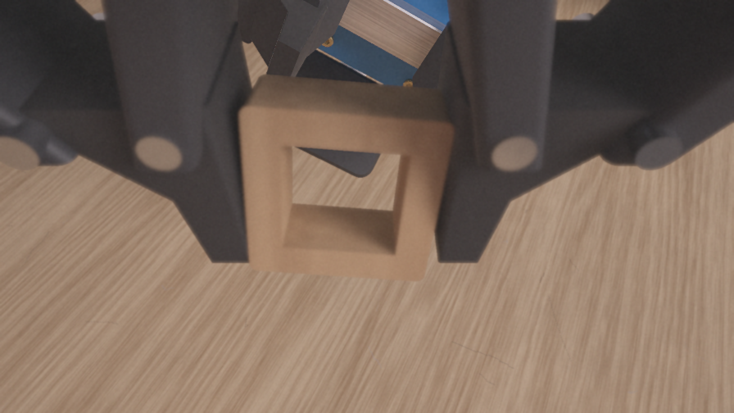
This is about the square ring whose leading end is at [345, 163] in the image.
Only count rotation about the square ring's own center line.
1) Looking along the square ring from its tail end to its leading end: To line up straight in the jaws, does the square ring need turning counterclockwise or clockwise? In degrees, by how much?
4.9° counterclockwise
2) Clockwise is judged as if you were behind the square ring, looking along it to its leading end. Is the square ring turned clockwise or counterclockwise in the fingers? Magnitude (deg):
4.9° clockwise
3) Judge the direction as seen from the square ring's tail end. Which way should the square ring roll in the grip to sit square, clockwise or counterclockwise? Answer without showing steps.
Counterclockwise
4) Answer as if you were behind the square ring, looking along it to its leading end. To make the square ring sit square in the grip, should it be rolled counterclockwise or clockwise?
Counterclockwise
